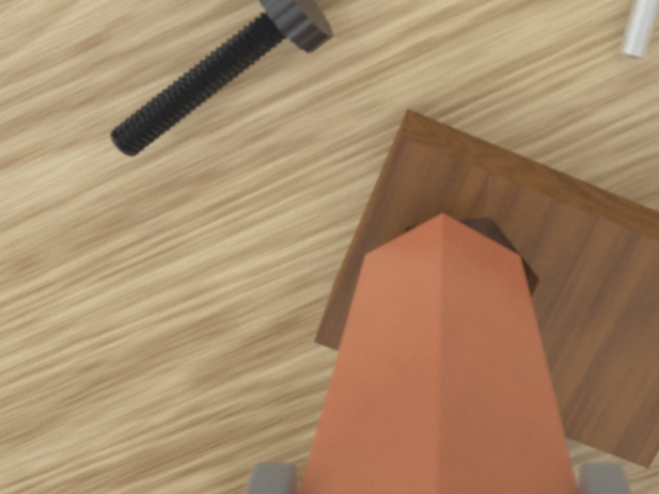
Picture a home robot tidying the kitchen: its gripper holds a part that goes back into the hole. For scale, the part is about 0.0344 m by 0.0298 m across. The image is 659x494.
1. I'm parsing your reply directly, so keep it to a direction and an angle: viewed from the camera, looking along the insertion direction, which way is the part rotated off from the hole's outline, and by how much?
counterclockwise 23°

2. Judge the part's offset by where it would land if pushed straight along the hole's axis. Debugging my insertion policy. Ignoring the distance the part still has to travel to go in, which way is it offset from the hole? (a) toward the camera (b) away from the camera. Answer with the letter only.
a

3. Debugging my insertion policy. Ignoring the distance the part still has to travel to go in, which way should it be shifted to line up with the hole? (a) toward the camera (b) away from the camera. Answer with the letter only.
b

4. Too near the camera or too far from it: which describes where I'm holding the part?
Too near the camera.

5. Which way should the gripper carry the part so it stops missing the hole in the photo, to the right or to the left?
It should carry it to the right.

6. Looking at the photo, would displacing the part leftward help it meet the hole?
No
